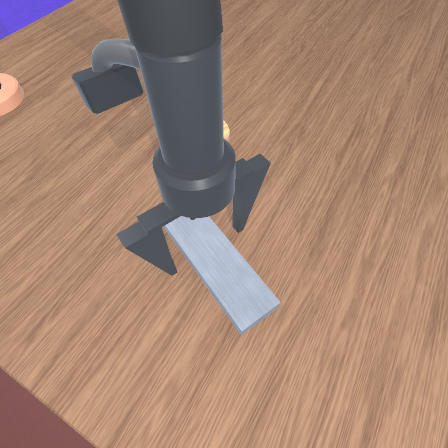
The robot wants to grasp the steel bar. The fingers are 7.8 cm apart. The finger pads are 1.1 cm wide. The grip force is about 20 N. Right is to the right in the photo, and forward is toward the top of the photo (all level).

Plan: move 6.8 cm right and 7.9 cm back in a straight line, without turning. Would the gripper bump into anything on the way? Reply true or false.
false
